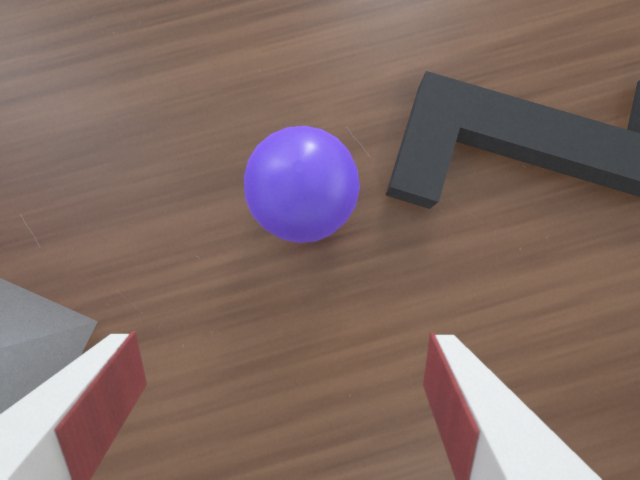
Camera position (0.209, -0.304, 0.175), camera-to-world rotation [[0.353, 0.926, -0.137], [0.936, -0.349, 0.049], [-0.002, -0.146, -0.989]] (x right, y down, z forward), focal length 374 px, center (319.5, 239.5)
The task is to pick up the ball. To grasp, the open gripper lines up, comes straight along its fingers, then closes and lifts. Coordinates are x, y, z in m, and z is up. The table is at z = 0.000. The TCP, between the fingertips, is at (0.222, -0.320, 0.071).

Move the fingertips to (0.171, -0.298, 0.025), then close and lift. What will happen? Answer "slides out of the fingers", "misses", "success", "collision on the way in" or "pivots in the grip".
success
